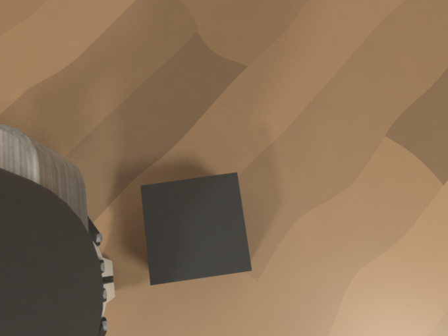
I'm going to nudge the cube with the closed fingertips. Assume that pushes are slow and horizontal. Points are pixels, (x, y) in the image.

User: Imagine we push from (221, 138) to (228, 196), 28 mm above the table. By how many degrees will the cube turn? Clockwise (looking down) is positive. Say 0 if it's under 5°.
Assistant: 35
